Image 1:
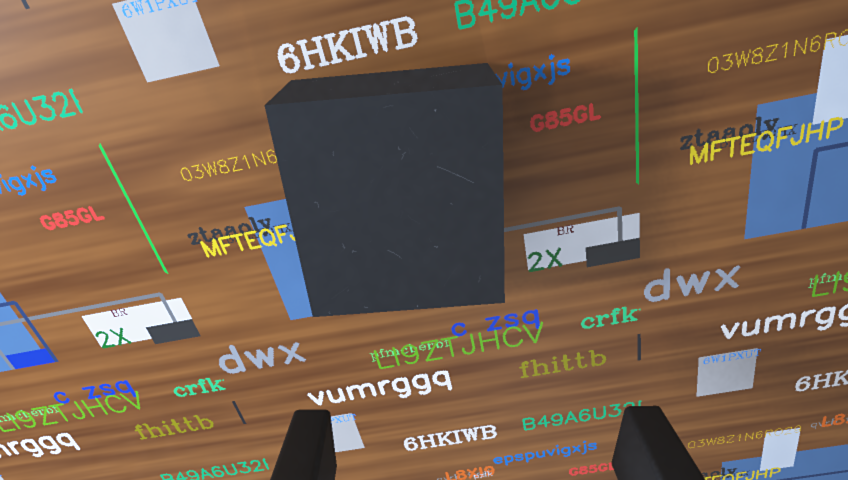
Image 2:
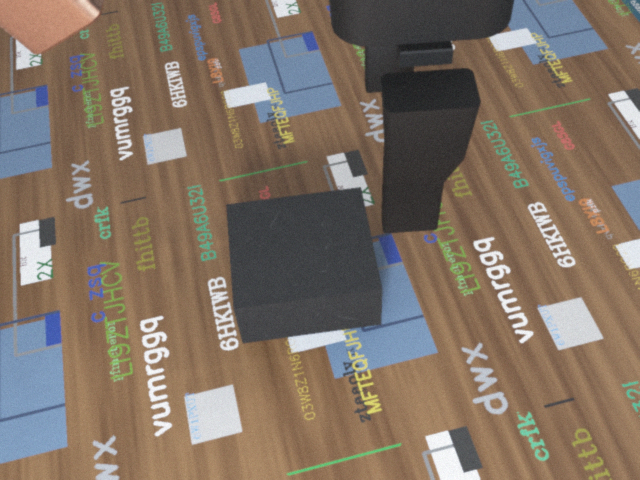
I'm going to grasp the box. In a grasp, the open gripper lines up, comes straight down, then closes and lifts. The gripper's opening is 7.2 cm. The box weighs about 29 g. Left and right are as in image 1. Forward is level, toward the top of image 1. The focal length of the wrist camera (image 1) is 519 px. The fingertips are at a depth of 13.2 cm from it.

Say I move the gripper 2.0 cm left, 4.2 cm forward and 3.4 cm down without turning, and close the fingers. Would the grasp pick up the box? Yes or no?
No
